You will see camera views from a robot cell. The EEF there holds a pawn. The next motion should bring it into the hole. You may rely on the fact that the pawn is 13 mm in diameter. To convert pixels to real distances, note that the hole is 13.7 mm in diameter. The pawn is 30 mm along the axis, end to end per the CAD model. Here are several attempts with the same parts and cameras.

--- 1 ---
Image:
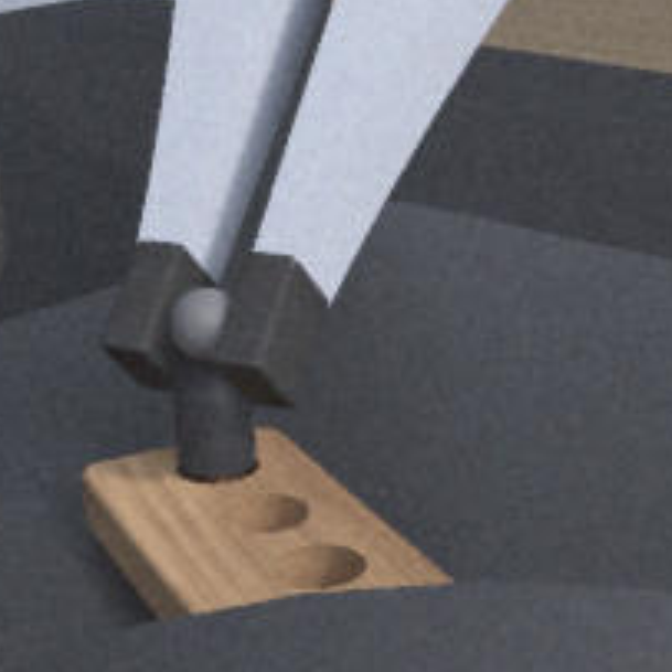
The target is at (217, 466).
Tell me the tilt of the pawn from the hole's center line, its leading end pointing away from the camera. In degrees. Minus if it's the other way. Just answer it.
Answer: 0
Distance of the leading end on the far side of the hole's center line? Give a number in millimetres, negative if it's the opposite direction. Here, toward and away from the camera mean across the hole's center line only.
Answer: 0

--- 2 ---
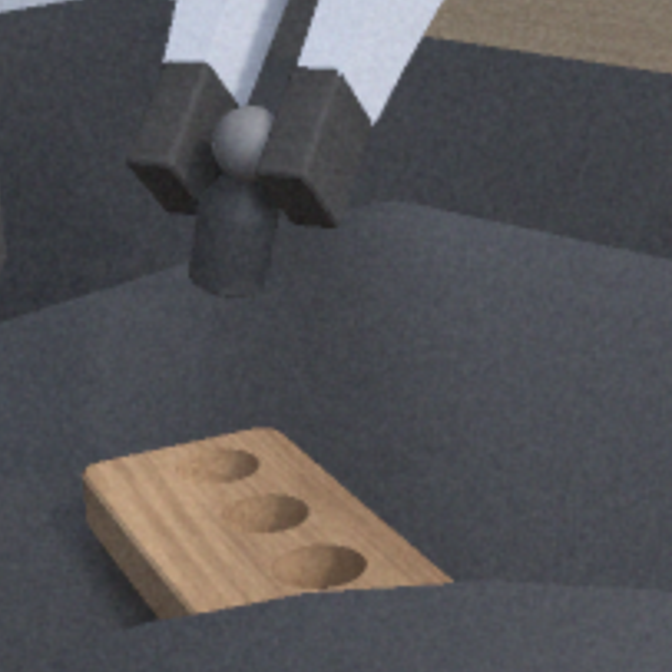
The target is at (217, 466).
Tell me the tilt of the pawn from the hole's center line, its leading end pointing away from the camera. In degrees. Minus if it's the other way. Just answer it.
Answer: 8
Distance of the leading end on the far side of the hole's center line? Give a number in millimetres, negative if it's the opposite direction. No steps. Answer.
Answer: 7

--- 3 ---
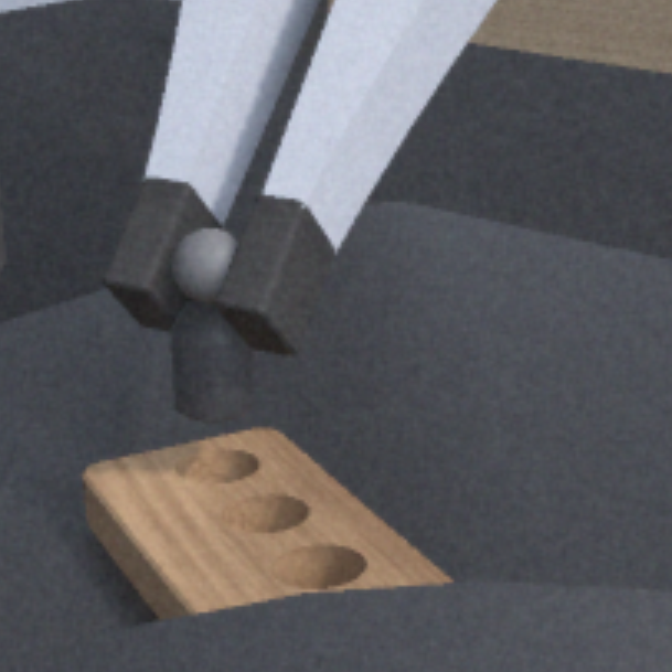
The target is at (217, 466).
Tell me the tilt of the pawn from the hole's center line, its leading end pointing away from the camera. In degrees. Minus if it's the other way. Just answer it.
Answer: 2
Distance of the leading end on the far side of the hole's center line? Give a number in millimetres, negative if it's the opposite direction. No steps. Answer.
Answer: 0

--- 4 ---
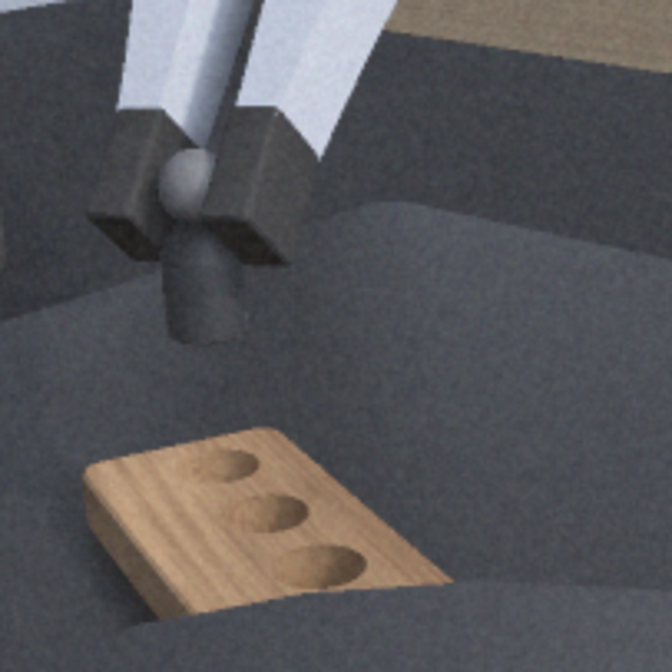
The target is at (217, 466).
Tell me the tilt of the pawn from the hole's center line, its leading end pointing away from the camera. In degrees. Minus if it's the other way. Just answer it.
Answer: 0
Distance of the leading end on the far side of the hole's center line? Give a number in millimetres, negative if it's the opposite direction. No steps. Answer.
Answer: 0
